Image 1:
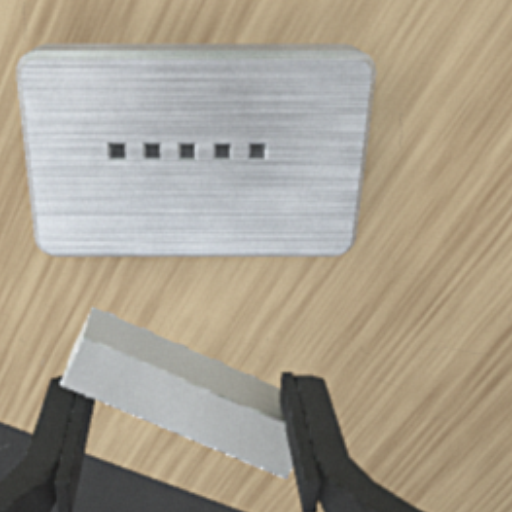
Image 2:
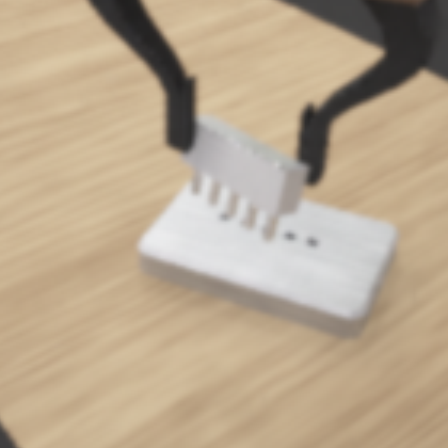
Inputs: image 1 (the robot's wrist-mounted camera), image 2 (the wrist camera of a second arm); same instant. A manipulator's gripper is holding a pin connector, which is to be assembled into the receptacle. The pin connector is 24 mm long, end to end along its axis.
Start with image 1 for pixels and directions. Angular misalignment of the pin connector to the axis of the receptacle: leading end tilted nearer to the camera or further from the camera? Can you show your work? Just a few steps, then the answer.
If it were straight, the pin connector would be seen about 39° from end-on
It's seen about 23° from end-on
Its back end leans 39 - 23 = 16° nearer to the camera, so its leading end points further from the camera
Answer: further

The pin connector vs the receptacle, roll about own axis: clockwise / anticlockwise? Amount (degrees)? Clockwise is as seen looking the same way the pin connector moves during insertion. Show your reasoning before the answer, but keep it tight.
Across its leading end, its midline runs from [103, 316] to [256, 382]
Matched to the receptacle, that would run from [95, 352] to [264, 347]
So it's rolled about 26° clockwise
Answer: clockwise, 26°

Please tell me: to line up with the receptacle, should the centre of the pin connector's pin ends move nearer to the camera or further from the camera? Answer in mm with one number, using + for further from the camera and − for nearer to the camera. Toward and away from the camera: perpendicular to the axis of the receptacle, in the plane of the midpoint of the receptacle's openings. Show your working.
Image 1: leading end at [180, 350], receptacle at [187, 151]
Image 2: leading end at [229, 215], receptacle at [268, 229]
Let g be the gap along the axis, d the offset away from image 1's camera, and s the offset to the right in image 1
s ≈ -1.0 mm
In image 1 it looks 40.3 mm out along the axis: 0.34 g + 0.94 d + 0.01 s = 40.3
In image 2 it looks 2.9 mm out along the axis: 0.79 g - 0.59 d - 0.2 s = 2.9
Solving: g = 27.9 mm, d = 32.8 mm
Answer: -32.8

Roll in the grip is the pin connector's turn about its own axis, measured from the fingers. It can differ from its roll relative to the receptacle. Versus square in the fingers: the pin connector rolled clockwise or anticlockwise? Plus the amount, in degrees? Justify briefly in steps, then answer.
Across its leading end, its midline runs from [103, 316] to [256, 382]
Square in the fingers, that would run from [95, 352] to [264, 348]
So it's rolled about 25° clockwise
Answer: clockwise, 25°

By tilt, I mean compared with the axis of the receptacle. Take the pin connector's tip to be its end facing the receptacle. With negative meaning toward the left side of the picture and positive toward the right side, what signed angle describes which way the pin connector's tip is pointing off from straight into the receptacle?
-3°
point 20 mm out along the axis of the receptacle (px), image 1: [187, 186]
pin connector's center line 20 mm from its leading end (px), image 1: [186, 398]
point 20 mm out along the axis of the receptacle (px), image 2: [272, 181]
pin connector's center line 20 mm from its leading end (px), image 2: [243, 152]
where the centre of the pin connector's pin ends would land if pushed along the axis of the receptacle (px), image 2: [226, 286]
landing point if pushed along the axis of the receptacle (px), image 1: [182, 276]

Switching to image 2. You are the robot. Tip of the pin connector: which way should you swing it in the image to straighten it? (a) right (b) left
a

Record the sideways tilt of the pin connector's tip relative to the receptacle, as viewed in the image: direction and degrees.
Left, 8°
